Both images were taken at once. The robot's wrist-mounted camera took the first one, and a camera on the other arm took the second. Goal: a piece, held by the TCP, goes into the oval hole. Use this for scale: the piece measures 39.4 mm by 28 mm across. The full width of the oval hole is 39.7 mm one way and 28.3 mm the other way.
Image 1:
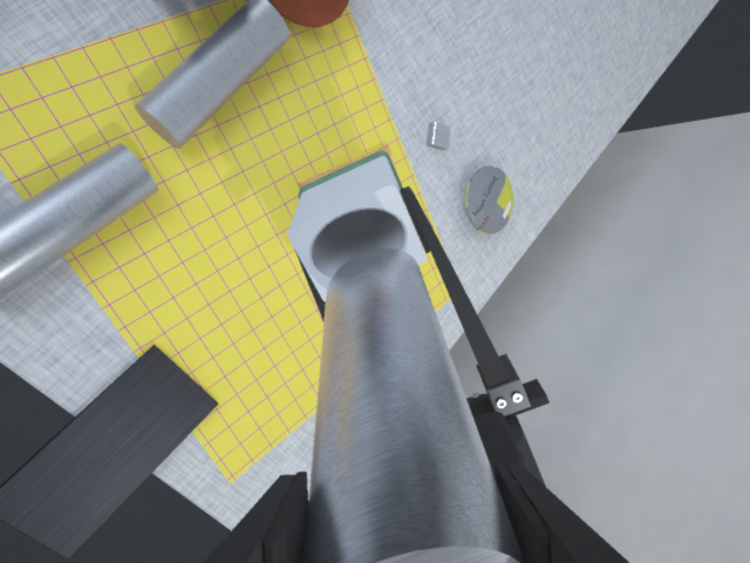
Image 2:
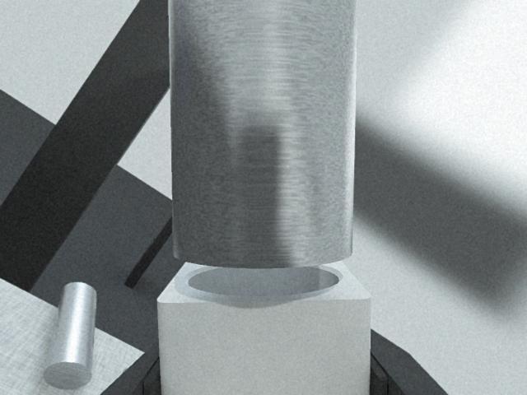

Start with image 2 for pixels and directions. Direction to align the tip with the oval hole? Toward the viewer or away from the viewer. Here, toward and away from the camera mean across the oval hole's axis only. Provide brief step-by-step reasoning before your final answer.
Image 2: tip at [263, 251], oval hole at [263, 275]
Image 1: tip at [373, 285], oval hole at [358, 246]
Let g be the gap along the axis, d the offset away from image 2's camera, and s the offset to the right in image 2
s ≈ 0.1 mm
In image 2 it looks 5.2 mm out along the axis: 0.95 g + 0.3 d = 5.2
In image 1 it looks 15.4 mm out along the axis: 0.36 g - 0.86 d - 0.36 s = 15.4
Solving: g = 9.8 mm, d = -13.8 mm
=> away

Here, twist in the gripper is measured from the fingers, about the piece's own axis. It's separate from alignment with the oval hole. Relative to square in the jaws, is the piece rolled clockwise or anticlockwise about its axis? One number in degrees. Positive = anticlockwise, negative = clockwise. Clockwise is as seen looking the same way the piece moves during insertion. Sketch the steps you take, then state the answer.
Across its tip, its midline runs from [175, 252] to [349, 249]
Square in the fingers, that would run from [188, 244] to [353, 258]
So it's rolled about 24° anticlockwise
=> 24

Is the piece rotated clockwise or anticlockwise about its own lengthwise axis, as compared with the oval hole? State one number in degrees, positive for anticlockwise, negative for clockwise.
3

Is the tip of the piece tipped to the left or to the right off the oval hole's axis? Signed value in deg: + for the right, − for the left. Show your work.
Tip at [263, 251]
50 mm back along its center line: [263, 18]
If it were straight, that would be at [259, 17]
The difference has a component of 4.1 px to the right
At about 4.74 px/mm, that's 4.1 / 4.74 = 0.9 mm
Its back end leans asin(0.9 / 50) = 1° that way, so its tip points to the left
=> -1

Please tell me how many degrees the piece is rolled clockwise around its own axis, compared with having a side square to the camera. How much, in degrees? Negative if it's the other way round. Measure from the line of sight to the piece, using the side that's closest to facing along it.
-4

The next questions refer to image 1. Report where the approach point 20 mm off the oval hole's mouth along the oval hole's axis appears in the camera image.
[358, 266]

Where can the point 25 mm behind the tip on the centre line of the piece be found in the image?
[376, 314]

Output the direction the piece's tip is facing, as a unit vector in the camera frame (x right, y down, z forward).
[-0.05, -0.40, 0.91]

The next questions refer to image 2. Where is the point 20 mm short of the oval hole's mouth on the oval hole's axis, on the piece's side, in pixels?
[262, 200]

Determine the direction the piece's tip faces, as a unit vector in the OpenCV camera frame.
[0.00, 1.00, 0.07]

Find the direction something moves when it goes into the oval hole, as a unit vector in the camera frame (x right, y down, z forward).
[0.02, 1.00, 0.09]

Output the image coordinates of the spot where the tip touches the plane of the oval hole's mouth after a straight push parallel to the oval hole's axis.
[264, 294]

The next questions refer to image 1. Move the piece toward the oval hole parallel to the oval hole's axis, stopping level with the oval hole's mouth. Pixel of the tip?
[372, 275]
